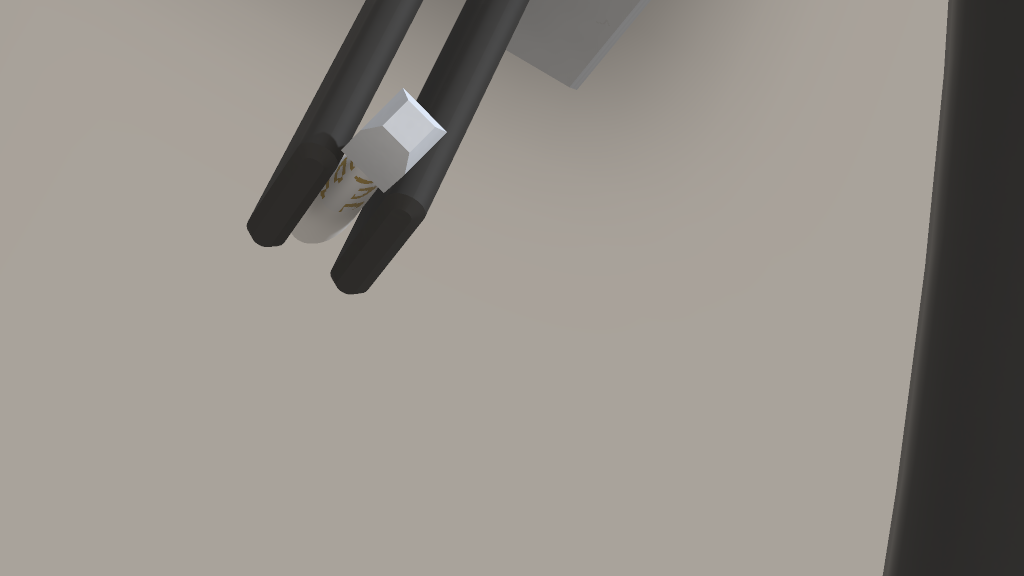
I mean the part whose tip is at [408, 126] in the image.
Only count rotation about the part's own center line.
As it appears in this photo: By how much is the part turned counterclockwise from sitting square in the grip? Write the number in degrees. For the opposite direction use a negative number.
-16
